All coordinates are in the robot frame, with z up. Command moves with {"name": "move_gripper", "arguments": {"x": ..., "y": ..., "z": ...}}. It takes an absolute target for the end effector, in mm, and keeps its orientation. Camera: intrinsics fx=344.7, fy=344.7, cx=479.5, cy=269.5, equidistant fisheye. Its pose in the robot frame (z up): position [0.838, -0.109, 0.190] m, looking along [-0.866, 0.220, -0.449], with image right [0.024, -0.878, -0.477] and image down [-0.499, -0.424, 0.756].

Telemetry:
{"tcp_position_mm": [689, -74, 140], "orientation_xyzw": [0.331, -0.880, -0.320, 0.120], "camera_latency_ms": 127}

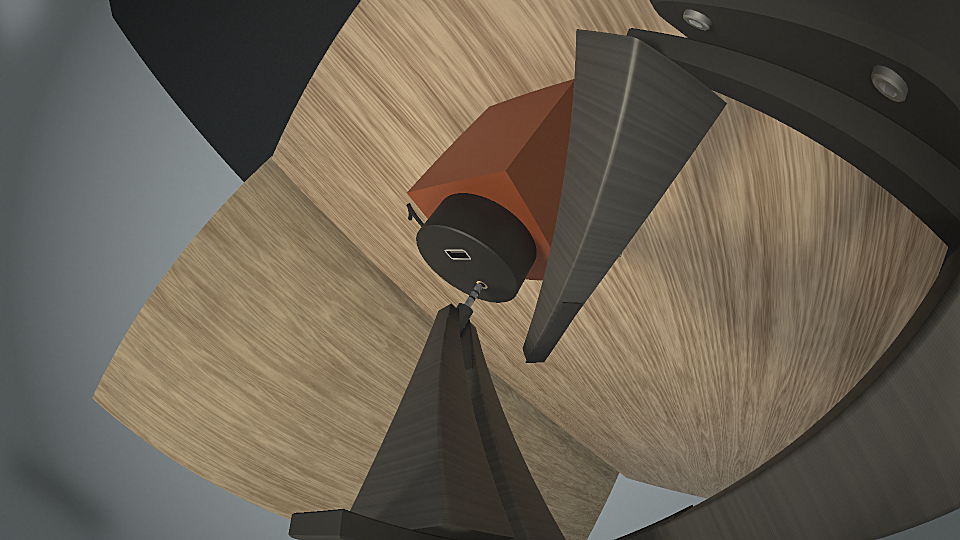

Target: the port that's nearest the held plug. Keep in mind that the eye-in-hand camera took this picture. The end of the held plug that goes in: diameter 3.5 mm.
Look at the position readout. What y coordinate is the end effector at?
-74
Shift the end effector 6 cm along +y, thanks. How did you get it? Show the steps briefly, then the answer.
Now at [689, -74, 140]
Move by [0, 60, 0]
x: 689 + 0 = 689
y: -74 + 60 = -14
z: 140 + 0 = 140
=> {"name": "move_gripper", "arguments": {"x": 689, "y": -14, "z": 140}}
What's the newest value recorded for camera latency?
127 ms
